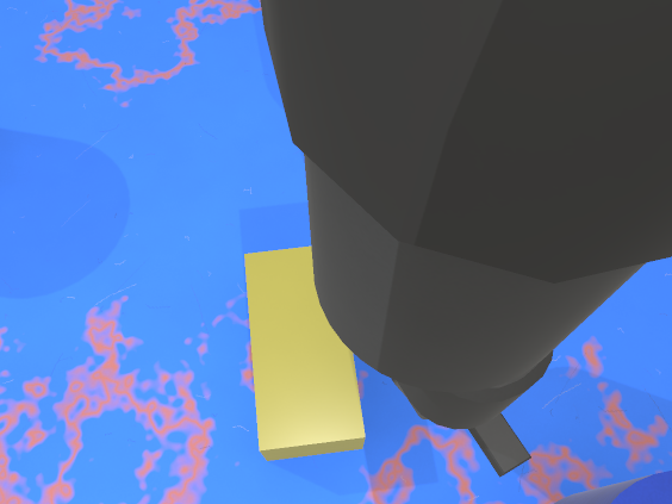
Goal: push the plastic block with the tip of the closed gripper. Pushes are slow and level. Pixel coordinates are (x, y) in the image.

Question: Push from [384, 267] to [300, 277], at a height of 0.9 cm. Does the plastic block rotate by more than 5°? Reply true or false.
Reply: true
